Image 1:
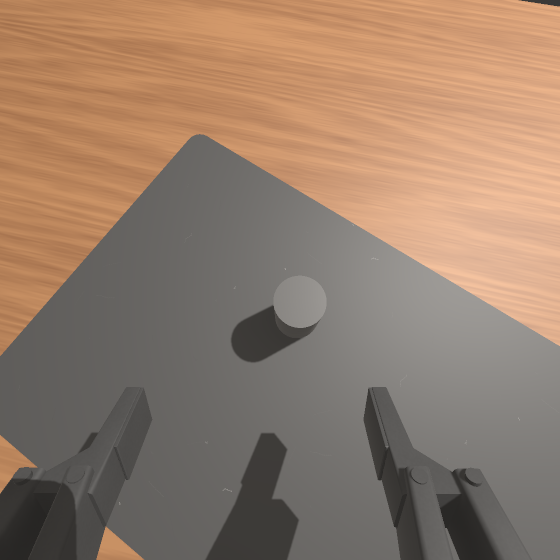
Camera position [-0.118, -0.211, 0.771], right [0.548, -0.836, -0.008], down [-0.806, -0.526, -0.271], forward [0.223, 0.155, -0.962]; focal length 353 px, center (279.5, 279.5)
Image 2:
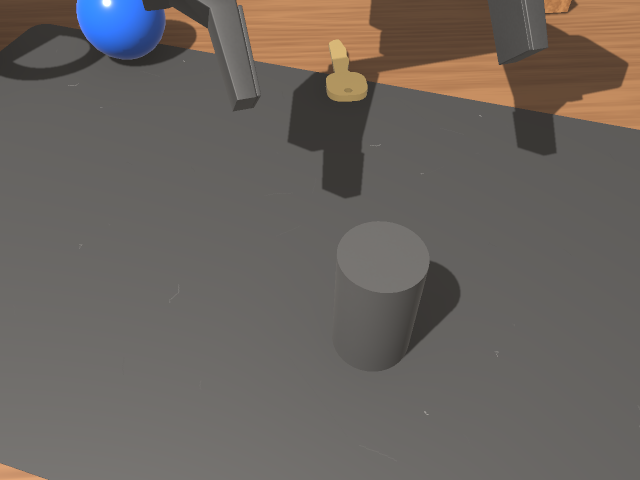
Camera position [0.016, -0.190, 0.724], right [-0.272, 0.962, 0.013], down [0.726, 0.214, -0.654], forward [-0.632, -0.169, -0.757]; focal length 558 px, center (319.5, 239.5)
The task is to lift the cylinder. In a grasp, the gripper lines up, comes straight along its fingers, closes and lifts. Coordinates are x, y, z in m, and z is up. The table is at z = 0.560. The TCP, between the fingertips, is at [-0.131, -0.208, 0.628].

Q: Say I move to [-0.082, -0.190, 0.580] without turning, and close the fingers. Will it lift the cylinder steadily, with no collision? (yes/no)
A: yes
